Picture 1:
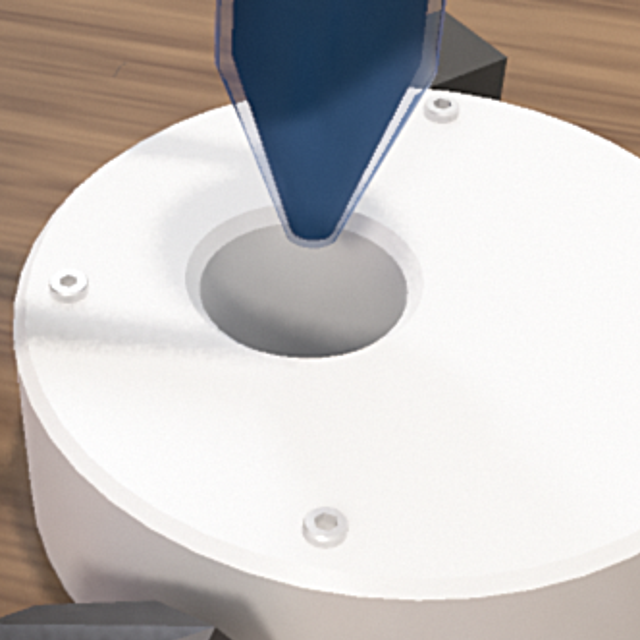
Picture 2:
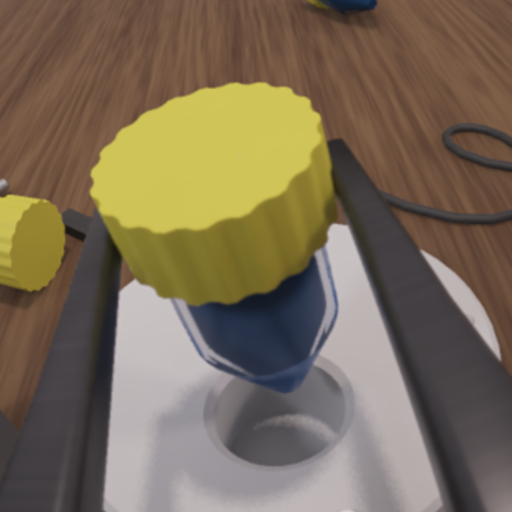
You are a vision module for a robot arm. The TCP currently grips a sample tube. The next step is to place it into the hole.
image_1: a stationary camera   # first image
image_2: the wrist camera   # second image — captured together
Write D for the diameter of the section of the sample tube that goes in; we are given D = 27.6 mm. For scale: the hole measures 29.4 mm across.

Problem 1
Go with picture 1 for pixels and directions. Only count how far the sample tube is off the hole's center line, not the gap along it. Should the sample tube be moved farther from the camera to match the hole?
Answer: Yes

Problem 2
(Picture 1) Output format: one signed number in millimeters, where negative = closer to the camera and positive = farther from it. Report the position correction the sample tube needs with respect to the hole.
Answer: 2.5

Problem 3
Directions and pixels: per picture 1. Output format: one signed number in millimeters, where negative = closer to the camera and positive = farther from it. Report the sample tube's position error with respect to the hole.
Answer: -2.5

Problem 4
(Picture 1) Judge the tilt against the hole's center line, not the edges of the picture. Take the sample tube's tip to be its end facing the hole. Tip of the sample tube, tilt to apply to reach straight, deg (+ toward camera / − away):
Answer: -7°

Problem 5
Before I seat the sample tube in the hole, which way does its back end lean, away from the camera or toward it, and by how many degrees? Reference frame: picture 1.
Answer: Away from the camera, by 7 degrees.

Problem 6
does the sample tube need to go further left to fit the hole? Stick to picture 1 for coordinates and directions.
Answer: yes

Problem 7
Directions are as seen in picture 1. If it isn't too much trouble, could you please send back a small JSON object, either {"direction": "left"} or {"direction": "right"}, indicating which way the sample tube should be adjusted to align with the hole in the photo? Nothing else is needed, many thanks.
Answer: {"direction": "left"}

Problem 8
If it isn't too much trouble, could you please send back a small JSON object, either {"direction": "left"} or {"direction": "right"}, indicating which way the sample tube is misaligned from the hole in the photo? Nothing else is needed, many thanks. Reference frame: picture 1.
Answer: {"direction": "right"}
